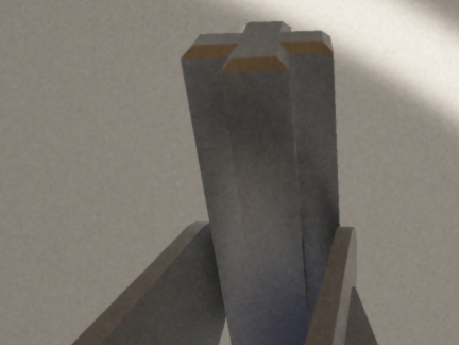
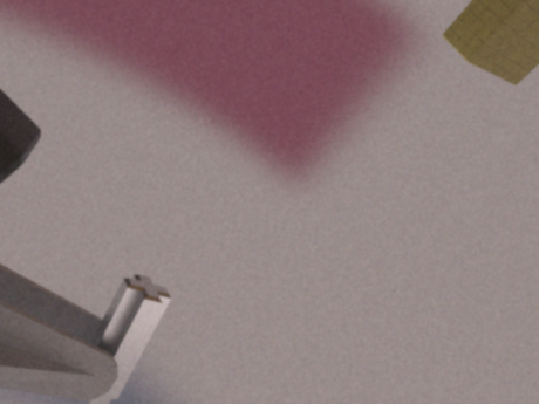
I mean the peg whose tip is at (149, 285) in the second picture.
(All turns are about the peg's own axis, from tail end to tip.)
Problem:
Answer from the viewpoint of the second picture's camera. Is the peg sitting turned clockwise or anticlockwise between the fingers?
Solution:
anticlockwise

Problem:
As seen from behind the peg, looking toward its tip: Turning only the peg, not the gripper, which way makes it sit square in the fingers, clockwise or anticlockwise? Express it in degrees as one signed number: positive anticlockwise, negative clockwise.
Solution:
11

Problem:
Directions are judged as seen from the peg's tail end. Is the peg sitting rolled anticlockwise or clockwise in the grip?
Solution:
clockwise
